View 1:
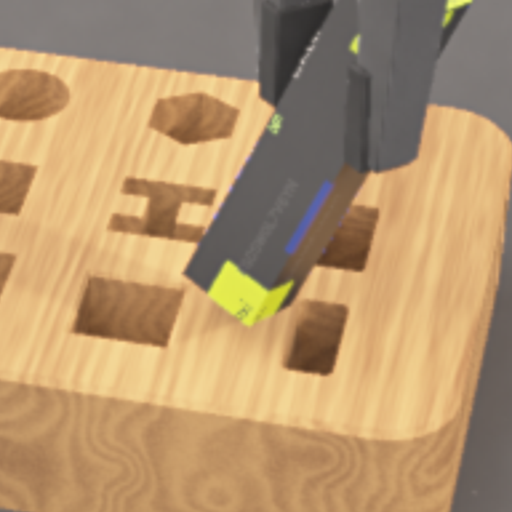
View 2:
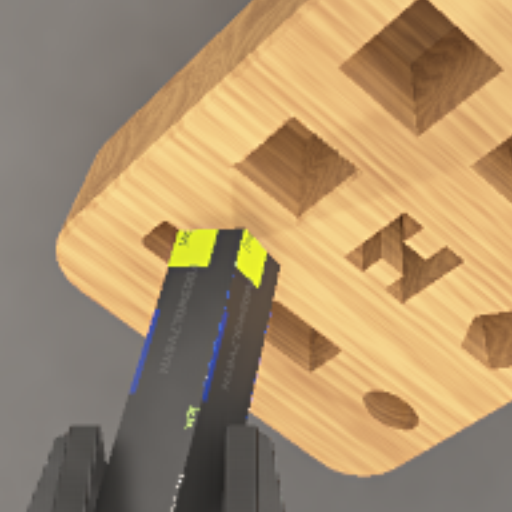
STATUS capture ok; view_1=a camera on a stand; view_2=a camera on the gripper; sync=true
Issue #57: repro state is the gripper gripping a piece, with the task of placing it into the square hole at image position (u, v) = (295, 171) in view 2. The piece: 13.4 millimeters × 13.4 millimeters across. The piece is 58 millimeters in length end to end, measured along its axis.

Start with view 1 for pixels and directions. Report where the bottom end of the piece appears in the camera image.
(236, 289)

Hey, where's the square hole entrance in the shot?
(128, 308)

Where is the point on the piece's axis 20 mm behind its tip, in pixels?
(295, 187)

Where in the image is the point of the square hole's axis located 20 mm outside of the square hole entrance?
(132, 204)

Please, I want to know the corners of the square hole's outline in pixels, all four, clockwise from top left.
(90, 272), (186, 286), (166, 345), (69, 330)

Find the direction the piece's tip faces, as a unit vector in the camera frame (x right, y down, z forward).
[-0.35, 0.77, 0.54]

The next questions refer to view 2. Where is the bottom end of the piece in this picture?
(230, 248)

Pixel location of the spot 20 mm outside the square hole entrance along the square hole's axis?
(285, 251)

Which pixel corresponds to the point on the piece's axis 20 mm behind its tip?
(199, 364)

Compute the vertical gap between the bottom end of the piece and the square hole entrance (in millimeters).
6.4

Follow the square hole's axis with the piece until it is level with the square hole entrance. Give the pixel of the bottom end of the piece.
(235, 223)

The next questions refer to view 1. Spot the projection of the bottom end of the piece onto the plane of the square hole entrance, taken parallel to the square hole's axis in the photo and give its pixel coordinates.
(234, 322)

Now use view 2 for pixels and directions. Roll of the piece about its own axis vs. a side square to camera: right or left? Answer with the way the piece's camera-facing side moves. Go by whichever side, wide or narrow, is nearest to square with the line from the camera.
left

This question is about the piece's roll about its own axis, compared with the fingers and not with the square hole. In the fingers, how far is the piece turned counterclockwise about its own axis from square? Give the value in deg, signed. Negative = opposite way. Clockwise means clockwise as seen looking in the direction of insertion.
28

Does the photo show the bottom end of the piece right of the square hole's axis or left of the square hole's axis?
left

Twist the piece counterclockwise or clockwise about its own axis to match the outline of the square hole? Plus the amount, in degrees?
24 degrees counterclockwise

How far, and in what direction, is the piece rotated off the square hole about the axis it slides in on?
24 degrees clockwise

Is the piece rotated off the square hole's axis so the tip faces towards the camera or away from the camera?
towards

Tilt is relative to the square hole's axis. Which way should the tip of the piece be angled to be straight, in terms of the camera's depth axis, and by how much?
Away from the camera, 24°

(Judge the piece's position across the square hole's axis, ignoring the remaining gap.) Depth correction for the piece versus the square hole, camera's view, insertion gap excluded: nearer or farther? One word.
nearer

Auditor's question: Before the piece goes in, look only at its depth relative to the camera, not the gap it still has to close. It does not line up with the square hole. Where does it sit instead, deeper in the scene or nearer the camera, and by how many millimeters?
Deeper in the scene, 13.9 mm

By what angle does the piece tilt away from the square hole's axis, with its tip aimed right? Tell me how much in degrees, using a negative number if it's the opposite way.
4

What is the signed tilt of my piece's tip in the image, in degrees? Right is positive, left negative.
4°

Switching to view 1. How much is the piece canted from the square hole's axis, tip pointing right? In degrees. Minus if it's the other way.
-23

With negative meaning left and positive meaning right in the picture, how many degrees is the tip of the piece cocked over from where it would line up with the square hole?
-23°

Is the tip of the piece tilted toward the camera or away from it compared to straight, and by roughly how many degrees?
Toward the camera, 7°

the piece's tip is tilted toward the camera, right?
yes
